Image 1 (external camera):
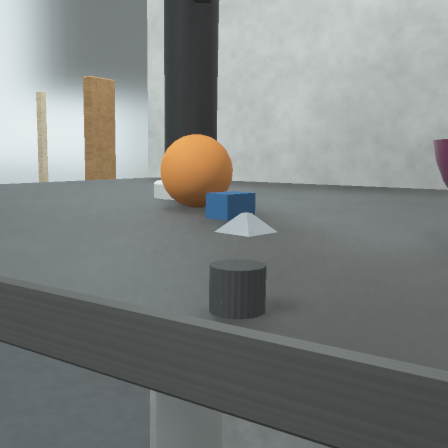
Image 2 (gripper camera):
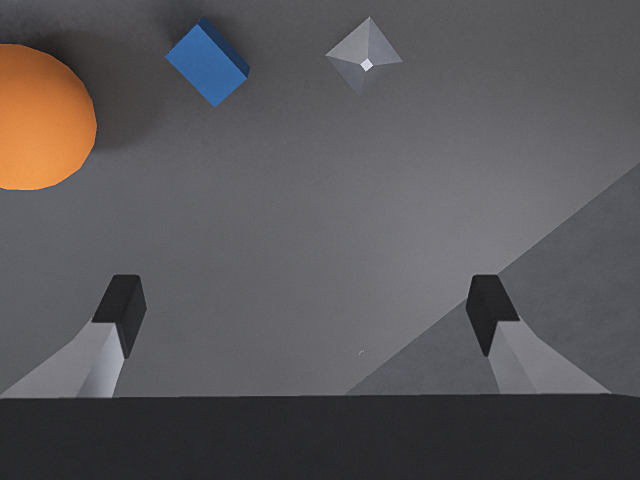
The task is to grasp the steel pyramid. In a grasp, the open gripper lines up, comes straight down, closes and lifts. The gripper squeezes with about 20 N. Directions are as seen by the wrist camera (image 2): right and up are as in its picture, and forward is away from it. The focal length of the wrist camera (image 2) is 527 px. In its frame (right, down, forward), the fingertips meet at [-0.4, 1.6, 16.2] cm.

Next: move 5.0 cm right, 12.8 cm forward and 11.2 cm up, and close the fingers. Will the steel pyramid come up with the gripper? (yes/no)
no
